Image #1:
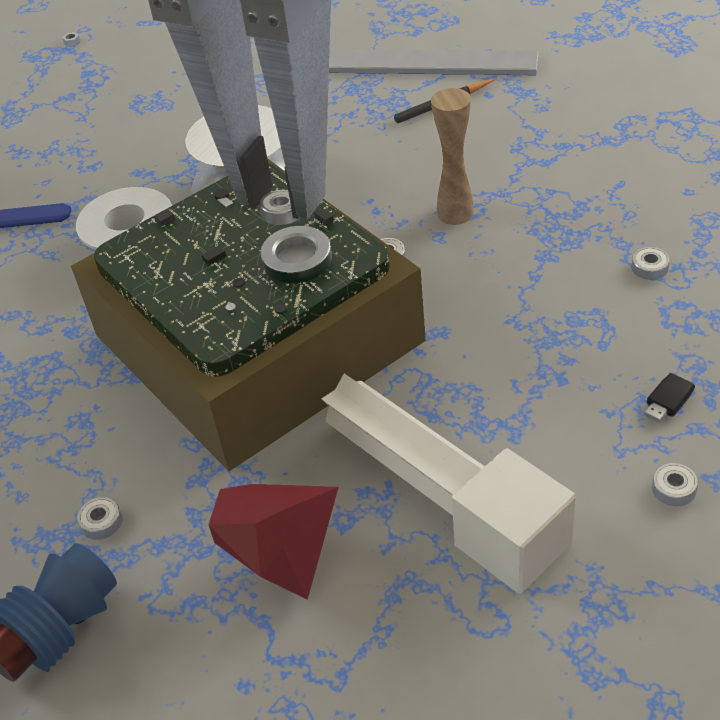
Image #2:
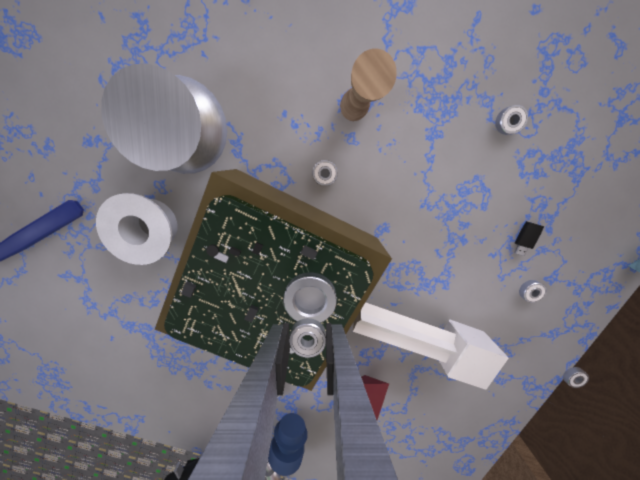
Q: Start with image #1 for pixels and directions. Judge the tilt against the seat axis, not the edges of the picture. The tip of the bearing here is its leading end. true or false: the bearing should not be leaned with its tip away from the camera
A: false

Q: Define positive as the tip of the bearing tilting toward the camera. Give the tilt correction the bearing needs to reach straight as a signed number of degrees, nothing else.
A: -4.8

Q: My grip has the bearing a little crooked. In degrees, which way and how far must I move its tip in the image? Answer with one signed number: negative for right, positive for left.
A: -3.2°

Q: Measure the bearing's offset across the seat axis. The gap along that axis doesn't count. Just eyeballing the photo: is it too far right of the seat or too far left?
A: It's too far left.

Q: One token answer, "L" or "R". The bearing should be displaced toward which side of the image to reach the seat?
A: R

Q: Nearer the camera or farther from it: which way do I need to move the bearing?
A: Farther from it.
